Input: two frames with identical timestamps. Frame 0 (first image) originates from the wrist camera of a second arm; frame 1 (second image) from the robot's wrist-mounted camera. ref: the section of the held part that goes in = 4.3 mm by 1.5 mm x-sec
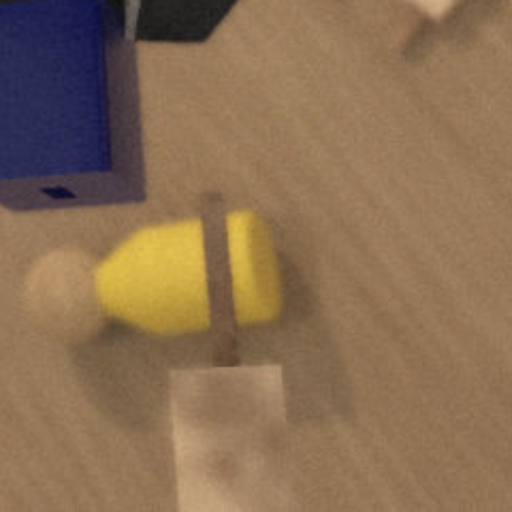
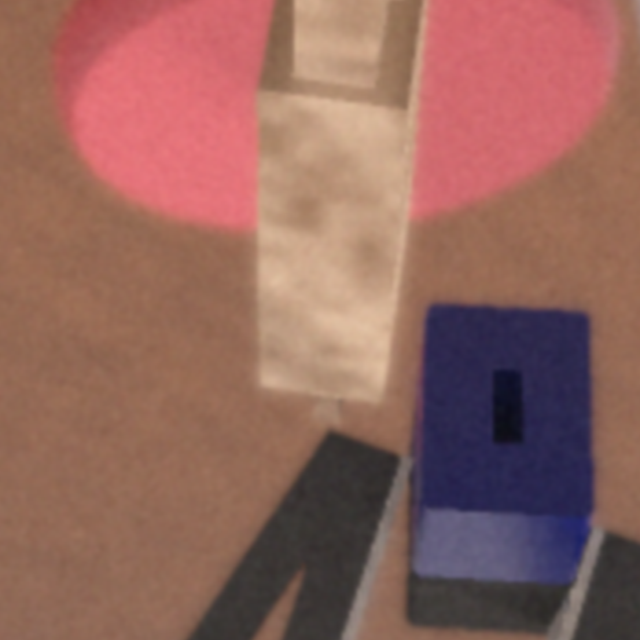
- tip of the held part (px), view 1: (211, 195)
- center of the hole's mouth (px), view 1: (58, 193)
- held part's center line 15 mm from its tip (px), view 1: (233, 438)
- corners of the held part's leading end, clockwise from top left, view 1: (198, 192), (222, 190), (224, 197), (201, 199)
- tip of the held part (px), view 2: (331, 390)
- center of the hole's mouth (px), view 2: (508, 406)
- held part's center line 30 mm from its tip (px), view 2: (343, 117)
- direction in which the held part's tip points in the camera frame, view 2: [0.01, 0.63, 0.77]
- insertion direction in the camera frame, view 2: [0.01, 0.58, 0.81]
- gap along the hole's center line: 0.9 mm
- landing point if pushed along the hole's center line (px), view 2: (331, 396)
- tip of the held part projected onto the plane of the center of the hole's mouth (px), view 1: (210, 181)

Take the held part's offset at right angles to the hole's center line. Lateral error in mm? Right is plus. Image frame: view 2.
-10.2 mm

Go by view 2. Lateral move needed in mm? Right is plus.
10.2 mm

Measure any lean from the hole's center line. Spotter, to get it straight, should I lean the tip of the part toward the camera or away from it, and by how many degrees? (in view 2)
Away from the camera, 4°

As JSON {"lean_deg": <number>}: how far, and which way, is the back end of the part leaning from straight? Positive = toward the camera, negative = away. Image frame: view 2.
{"lean_deg": -4}

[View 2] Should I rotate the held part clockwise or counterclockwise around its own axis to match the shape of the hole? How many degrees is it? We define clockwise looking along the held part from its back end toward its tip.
counterclockwise, 6 degrees

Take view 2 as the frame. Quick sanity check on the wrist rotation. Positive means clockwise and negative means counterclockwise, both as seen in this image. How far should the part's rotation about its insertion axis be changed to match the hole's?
-6°

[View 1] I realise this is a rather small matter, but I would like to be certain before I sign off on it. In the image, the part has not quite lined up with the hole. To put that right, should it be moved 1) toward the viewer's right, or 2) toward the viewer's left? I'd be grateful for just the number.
2

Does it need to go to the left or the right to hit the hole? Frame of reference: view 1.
left
